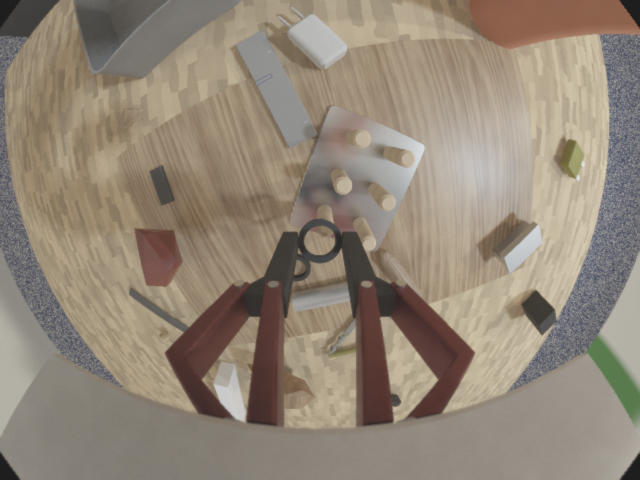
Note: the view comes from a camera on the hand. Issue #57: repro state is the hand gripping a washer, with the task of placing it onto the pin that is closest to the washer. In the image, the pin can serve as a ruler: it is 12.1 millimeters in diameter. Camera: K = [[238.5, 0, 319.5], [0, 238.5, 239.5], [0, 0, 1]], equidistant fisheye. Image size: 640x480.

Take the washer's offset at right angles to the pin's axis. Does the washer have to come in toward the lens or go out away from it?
in

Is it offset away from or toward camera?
Away

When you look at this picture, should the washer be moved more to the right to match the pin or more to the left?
right

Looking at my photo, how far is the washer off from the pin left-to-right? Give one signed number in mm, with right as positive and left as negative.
-4.2 mm

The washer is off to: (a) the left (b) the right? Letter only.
a

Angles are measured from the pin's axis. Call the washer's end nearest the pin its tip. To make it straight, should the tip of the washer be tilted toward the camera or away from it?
The tip should be tilted 14° toward the camera.

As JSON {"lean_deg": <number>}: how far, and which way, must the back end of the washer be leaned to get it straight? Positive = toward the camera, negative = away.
{"lean_deg": -14}
